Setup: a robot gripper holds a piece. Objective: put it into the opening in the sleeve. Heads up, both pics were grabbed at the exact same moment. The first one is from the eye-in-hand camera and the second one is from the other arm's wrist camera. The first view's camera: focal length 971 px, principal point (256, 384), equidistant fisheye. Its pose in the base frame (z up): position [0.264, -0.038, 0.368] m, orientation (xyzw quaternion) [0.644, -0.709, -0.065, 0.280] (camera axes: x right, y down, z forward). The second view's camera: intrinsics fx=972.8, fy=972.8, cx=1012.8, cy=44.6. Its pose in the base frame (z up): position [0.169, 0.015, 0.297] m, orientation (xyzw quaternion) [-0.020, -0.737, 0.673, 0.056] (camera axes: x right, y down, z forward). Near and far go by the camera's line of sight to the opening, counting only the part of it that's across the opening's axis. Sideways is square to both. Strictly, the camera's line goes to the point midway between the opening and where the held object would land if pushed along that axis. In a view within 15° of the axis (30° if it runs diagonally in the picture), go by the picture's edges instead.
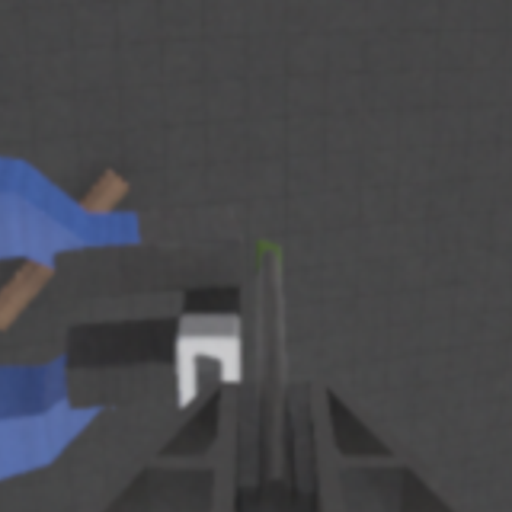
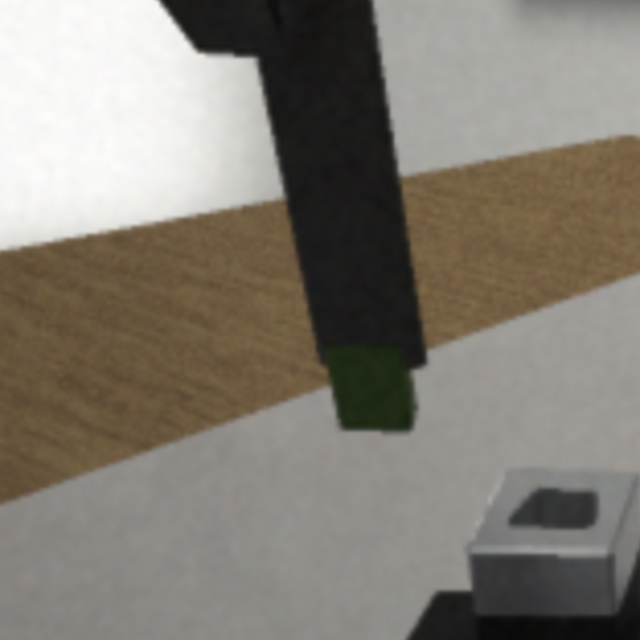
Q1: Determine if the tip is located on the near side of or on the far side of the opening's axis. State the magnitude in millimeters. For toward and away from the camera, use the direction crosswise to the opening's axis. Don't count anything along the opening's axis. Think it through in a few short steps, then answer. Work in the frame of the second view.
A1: The second view: tip at (384, 418), opening at (557, 506)
The first view: tip at (268, 260), opening at (208, 375)
Let g be the gap along the axis, d the offset away from the second view's camera, and s the offset to the right in the second view
s ≈ -12.2 mm
In the second view it looks 11.4 mm out along the axis: 0.68 g + 0.73 d + 0.06 s = 11.4
In the first view it looks -16.2 mm out along the axis: 0.5 g - 0.48 d + 0.72 s = -16.2
Solving: g = 0.6 mm, d = 16.1 mm
Final answer: 16.1 mm to the far side
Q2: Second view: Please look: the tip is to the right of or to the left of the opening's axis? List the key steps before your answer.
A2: Tip at (384, 418), opening at (557, 506)
Gap along the axis ≈ 0.6 mm
Pushed straight in, it lands at (385, 424)
Its miss has a component of 160.8 px left
Scale that way ≈ 13.22 px/mm
Offset = 160.8 / 13.22 = 12.2 mm
Final answer: left
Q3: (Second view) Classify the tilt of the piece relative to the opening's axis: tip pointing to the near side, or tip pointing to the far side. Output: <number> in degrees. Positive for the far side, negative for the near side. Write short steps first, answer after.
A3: If it were straight, the piece would be seen about 49° from end-on
It's seen about 49° from end-on
Its tail end leans 49 - 49 = 0°
Final answer: 0
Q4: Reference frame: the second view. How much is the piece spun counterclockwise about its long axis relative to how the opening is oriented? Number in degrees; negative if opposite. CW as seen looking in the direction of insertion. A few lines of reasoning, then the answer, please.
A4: Across its tip, its midline runs from (348, 417) to (419, 420)
Matched to the opening, that would run from (348, 417) to (419, 420)
So it's rolled about 0°
Final answer: 0
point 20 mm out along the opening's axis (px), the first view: (201, 453)
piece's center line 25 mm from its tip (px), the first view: (271, 347)
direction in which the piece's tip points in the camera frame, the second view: [-0.11, 0.91, 0.39]
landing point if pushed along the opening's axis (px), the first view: (268, 259)
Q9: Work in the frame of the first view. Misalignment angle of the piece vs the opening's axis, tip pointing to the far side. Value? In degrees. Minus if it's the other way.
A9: 0
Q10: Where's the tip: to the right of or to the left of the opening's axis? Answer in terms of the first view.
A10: right
